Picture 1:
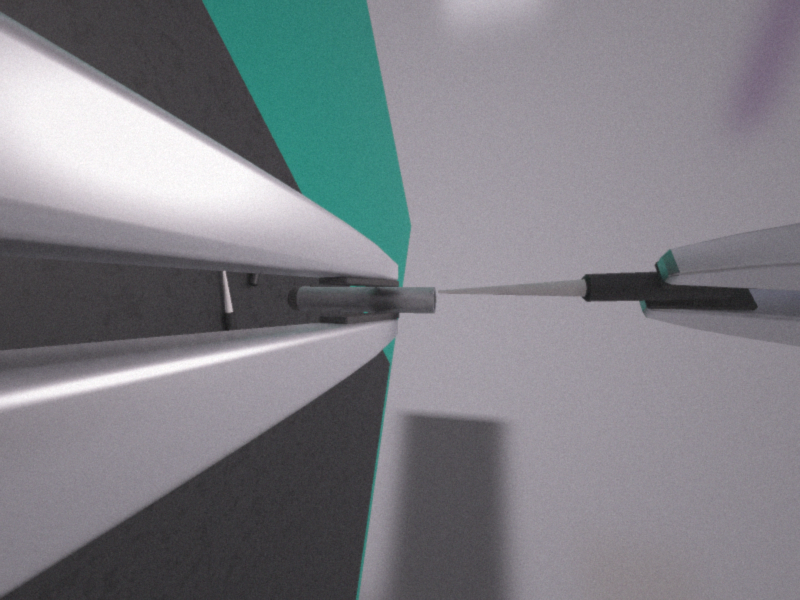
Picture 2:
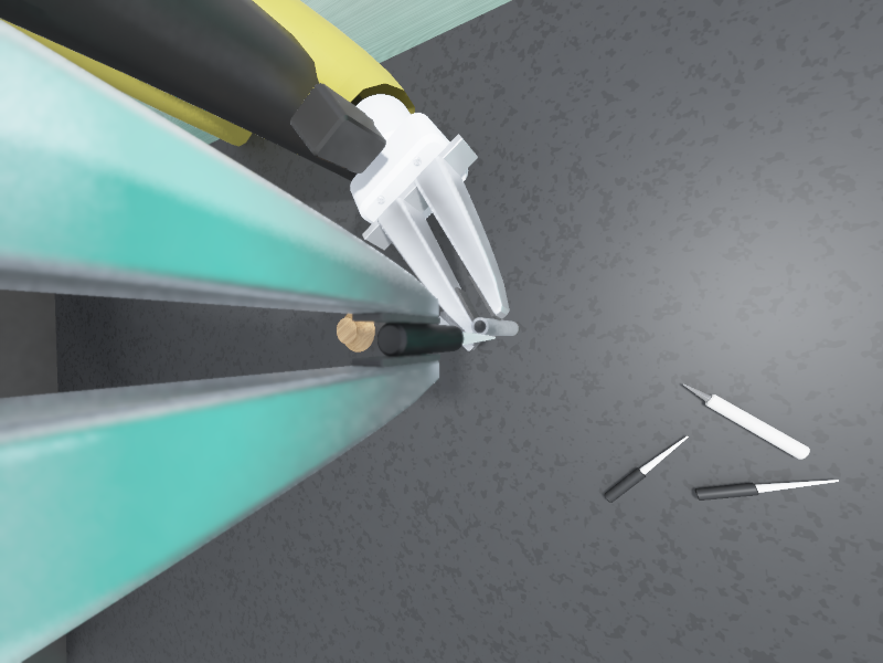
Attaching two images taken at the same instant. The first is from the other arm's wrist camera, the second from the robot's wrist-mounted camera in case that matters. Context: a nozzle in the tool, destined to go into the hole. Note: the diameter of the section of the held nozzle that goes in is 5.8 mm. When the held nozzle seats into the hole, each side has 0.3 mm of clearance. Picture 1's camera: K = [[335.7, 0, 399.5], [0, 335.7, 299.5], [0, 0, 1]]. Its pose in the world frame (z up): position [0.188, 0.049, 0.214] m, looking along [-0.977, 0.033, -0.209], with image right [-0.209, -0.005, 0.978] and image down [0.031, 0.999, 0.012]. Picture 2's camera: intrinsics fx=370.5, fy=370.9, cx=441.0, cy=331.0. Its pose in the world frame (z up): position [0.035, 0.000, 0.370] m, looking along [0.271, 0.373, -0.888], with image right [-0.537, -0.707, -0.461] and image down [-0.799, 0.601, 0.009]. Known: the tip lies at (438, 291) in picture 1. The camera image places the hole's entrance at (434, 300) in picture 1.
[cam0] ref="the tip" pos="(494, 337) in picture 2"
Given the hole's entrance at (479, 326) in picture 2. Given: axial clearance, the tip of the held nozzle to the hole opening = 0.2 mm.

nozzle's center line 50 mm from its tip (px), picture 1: (589, 287)
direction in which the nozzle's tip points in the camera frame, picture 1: [-0.98, 0.02, 0.21]
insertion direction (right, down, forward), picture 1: [-0.97, -0.01, 0.23]
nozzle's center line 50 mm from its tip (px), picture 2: (450, 338)
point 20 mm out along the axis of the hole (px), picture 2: (462, 325)
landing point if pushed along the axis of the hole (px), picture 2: (494, 337)
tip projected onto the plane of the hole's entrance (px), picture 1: (437, 291)
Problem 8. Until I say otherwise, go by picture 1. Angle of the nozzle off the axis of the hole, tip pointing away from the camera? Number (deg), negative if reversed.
-1.5
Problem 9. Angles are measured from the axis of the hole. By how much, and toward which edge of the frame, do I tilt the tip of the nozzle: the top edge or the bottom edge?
1.9° toward the top edge
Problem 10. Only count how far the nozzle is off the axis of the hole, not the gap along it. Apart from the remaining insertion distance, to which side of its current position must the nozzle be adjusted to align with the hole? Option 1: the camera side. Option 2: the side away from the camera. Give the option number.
1
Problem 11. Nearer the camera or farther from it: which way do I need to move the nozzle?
Nearer the camera.
